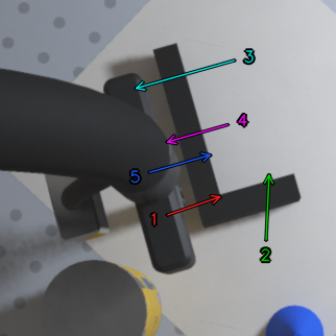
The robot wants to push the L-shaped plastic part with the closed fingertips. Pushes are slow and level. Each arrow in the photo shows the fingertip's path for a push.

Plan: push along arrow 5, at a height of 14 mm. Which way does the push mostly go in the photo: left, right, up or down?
right

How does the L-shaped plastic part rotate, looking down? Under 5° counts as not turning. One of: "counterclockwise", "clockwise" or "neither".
neither
